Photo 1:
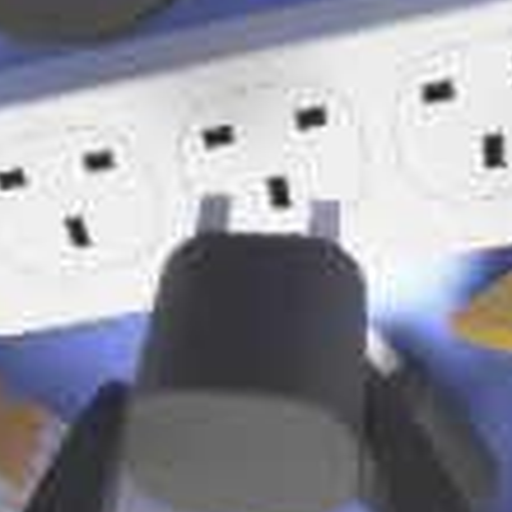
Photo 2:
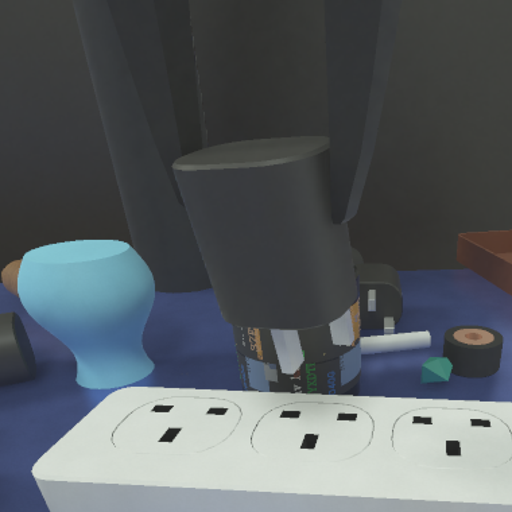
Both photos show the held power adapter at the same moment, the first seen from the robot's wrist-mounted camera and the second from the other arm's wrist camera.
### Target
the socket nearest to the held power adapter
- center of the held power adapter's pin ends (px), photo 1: [271, 240]
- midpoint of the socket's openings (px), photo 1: [272, 164]
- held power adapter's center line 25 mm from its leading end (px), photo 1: [260, 318]
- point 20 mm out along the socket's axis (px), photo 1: [272, 204]
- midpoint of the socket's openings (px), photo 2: [313, 429]
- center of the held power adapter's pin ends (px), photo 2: [303, 355]
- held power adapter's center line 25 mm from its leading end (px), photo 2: [286, 284]
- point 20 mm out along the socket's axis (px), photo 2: [309, 381]
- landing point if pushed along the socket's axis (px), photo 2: [310, 433]
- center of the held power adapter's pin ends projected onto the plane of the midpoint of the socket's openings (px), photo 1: [271, 175]
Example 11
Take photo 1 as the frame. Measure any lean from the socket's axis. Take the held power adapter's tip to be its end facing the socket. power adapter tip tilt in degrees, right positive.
4.7
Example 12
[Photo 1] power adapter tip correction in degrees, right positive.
-4.7
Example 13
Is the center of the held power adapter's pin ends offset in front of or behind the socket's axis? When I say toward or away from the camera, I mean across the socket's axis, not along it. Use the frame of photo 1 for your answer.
behind
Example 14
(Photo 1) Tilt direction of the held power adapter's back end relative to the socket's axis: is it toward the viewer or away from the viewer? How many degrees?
7.2° away
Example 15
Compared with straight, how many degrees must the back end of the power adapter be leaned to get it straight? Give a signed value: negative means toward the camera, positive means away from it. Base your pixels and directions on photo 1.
-7.2°
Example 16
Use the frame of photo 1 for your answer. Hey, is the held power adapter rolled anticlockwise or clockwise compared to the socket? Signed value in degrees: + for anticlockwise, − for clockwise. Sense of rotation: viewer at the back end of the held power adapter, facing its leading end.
-12.8
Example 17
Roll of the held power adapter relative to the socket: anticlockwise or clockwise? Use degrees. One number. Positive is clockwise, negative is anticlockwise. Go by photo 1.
12.8
